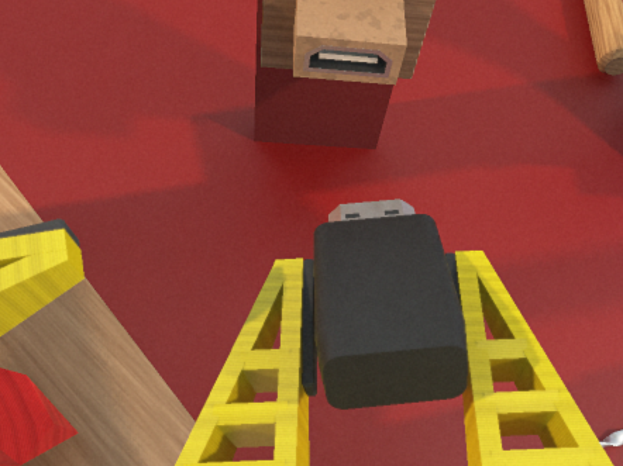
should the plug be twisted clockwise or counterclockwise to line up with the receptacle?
clockwise
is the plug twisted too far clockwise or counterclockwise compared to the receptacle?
counterclockwise
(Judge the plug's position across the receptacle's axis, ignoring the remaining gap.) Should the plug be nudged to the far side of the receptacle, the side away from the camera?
Yes
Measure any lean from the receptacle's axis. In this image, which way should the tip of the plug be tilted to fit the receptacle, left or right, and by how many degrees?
Right, 3 degrees
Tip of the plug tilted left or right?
Left
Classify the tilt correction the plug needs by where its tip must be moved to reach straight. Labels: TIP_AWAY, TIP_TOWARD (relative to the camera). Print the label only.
TIP_TOWARD
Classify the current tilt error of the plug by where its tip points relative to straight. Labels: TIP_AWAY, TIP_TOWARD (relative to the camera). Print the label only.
TIP_AWAY
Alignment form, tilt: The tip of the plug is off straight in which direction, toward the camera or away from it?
The tip is off straight by 29° away from the camera.
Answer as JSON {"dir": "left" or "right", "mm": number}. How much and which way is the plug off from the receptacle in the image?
{"dir": "right", "mm": 3.1}
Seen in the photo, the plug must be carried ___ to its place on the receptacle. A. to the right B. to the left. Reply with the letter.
B
